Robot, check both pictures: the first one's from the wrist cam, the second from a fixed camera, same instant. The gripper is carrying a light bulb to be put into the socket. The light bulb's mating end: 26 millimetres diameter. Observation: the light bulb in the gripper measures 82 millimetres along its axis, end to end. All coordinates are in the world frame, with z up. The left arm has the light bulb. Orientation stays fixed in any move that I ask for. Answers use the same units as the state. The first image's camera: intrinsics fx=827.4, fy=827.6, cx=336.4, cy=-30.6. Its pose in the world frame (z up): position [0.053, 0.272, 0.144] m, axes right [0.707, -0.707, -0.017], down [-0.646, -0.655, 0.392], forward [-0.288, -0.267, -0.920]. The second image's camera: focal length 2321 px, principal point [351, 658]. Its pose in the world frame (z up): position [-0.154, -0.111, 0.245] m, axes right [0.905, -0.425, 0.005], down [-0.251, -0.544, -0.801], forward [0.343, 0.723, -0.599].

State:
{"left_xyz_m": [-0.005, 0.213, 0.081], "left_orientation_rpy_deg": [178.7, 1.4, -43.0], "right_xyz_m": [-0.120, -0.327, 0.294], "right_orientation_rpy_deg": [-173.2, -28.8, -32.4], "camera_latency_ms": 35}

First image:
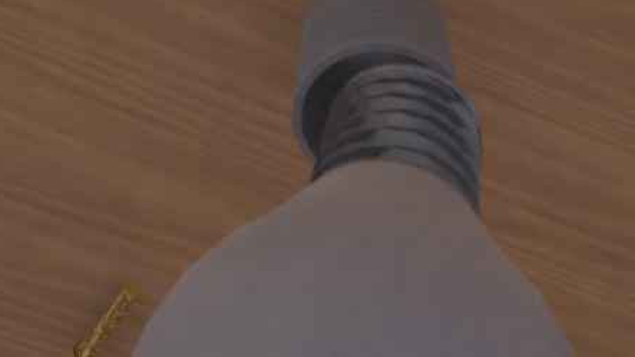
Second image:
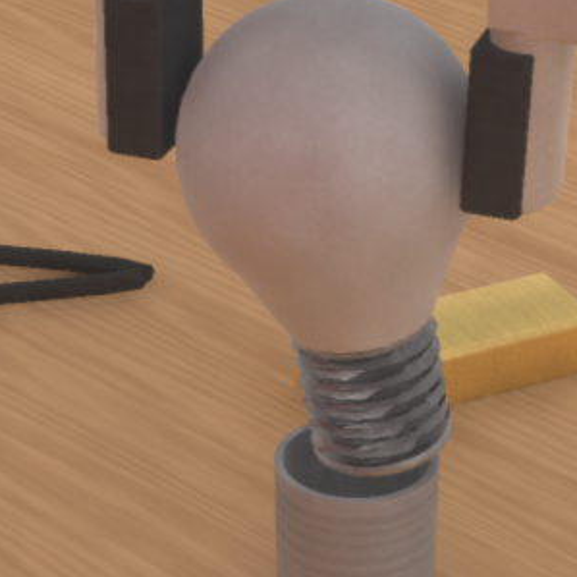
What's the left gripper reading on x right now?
-0.005 m
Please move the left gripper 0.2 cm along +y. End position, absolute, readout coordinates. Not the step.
[-0.005, 0.215, 0.081]
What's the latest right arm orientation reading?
[-173.2, -28.8, -32.4]
